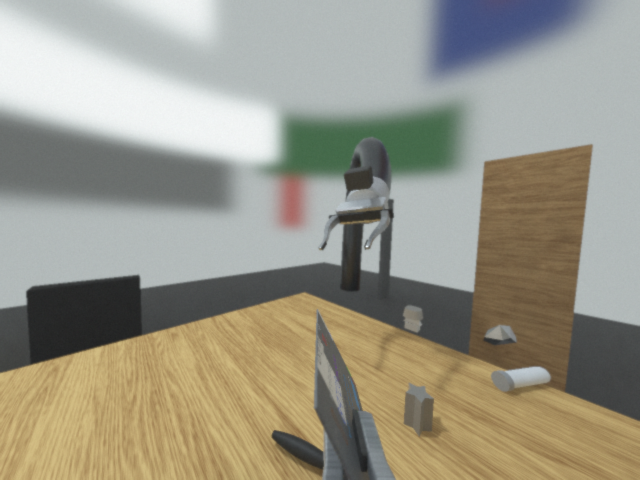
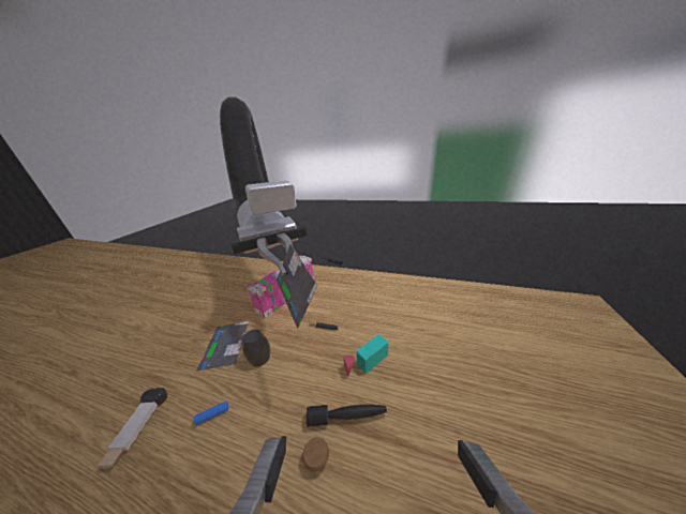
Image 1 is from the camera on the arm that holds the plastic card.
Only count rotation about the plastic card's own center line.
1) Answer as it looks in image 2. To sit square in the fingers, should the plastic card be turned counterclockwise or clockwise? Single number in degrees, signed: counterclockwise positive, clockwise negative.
29

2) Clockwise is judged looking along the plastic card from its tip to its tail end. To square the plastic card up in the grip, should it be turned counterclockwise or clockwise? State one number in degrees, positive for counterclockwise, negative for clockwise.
29
